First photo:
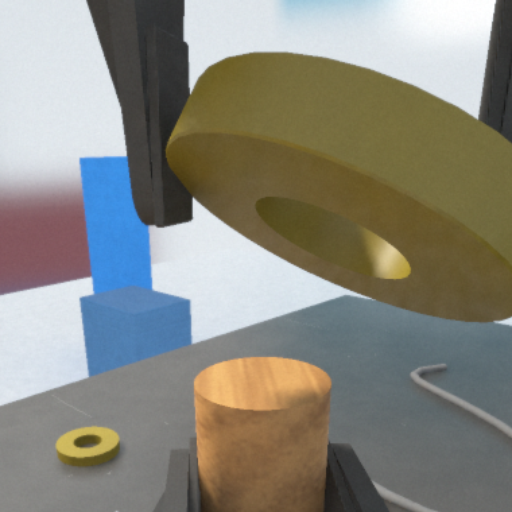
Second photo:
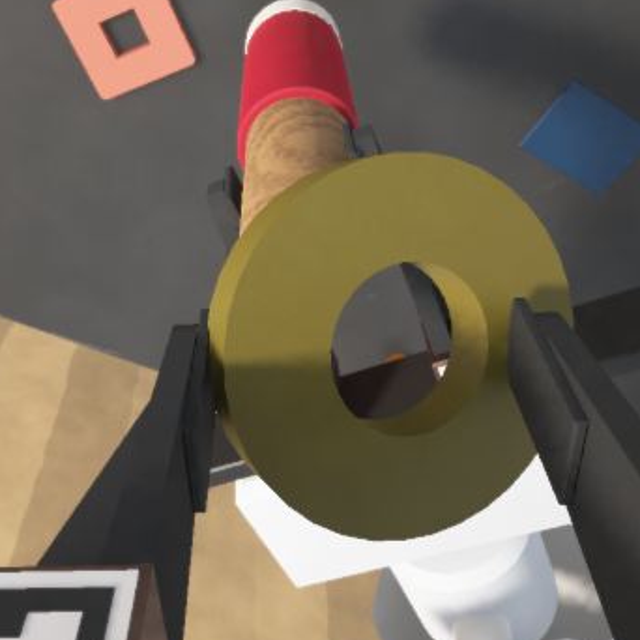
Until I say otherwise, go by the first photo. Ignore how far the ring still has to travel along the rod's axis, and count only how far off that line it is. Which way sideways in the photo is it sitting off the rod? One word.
right
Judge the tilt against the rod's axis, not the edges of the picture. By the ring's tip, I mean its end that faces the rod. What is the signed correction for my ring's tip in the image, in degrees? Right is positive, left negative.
25.7°
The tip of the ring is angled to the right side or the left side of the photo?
It is angled to the left side.
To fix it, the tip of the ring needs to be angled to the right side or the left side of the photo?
It needs to be angled to the right side.
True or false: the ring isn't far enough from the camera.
True
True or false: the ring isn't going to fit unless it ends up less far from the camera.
False
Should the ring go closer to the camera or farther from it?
Farther
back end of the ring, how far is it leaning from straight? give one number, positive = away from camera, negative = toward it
+24.4°
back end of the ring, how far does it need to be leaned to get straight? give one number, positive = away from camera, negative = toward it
-24.4°
